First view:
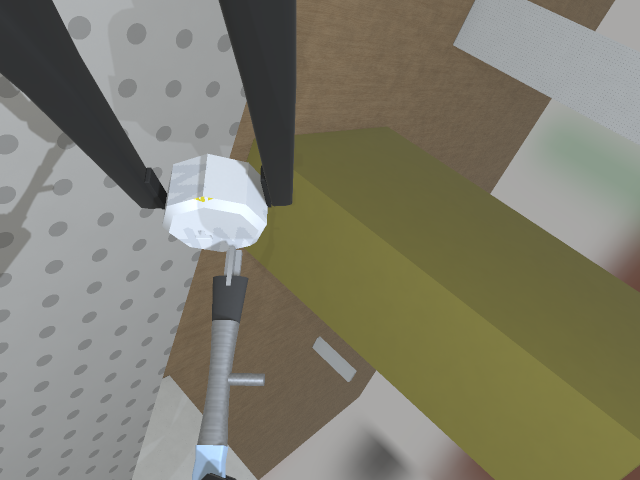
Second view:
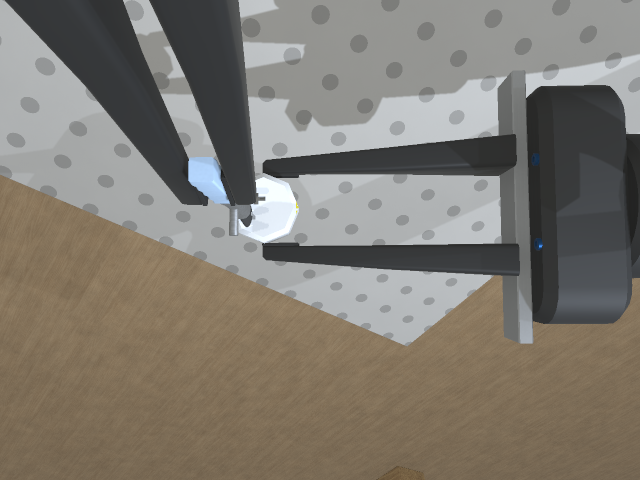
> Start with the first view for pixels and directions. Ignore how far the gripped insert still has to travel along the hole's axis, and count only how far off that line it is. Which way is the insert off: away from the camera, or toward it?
away
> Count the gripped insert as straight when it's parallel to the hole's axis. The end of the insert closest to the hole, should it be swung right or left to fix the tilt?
It should be swung left.
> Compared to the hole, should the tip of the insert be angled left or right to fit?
Left.
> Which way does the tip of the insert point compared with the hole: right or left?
Right
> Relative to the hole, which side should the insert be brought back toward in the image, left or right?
Left
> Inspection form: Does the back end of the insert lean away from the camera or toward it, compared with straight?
The back end leans 3.4° away from the camera.
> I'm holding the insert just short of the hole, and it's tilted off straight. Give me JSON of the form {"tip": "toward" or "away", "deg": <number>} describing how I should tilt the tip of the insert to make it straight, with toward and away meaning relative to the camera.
{"tip": "away", "deg": 3.4}
